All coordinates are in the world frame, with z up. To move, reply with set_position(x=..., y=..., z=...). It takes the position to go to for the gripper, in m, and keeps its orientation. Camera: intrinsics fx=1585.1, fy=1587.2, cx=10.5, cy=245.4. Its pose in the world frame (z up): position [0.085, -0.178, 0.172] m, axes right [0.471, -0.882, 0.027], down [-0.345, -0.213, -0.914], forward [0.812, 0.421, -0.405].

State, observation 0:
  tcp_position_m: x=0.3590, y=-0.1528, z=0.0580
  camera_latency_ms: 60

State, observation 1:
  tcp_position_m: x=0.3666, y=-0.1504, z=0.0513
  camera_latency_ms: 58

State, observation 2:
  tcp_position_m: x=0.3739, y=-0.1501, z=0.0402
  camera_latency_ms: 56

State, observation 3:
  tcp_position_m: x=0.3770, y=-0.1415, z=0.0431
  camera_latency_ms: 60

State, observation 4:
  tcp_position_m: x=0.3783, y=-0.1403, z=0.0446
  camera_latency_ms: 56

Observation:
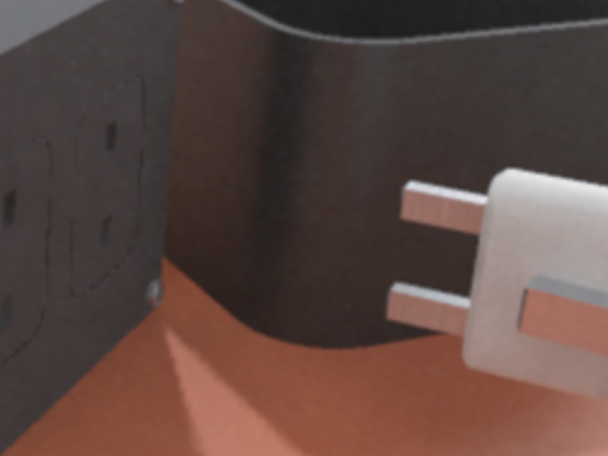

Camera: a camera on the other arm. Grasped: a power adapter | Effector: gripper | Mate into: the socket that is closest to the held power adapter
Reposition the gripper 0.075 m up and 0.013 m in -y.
set_position(x=0.3783, y=-0.1533, z=0.1196)
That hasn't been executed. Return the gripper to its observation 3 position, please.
set_position(x=0.3770, y=-0.1415, z=0.0431)
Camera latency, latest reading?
56 ms
